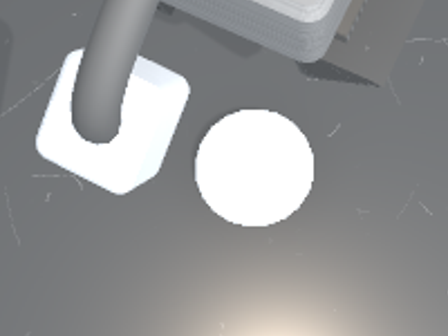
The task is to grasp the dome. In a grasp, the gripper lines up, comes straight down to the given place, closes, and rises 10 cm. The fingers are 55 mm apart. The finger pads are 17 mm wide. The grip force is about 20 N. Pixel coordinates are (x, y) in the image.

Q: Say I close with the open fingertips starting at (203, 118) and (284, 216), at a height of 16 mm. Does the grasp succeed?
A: No
